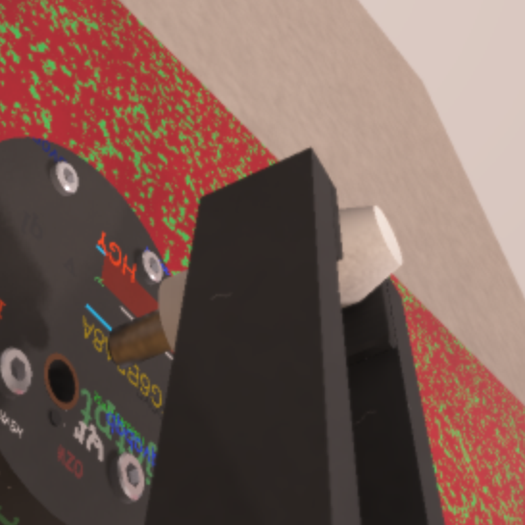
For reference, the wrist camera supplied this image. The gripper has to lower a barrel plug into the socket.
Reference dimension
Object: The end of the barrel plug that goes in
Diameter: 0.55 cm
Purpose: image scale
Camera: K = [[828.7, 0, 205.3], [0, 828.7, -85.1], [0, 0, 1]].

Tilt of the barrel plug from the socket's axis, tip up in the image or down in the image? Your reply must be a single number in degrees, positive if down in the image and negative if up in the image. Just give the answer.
-4.6
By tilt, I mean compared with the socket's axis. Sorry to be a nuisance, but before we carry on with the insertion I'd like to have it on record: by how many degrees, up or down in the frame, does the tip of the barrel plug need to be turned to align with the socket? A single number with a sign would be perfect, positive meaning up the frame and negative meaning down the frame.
-4.6°
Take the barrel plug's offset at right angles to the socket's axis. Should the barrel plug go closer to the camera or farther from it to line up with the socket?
Closer
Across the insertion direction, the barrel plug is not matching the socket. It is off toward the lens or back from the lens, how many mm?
Back from the lens, 1.4 mm.
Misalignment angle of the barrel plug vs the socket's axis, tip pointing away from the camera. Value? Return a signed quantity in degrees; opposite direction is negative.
-3.2
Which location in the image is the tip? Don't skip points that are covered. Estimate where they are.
(114, 350)
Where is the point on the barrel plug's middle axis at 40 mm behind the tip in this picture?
(368, 243)
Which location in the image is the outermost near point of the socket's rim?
(50, 387)
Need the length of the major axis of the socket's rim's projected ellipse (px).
45 px
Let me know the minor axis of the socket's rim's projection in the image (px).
25 px
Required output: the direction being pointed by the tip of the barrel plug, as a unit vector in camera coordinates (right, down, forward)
[-0.86, 0.46, 0.21]
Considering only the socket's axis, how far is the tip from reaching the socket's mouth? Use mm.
9.0 mm
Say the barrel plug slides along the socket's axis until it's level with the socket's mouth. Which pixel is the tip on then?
(66, 376)
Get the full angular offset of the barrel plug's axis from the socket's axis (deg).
5.5°
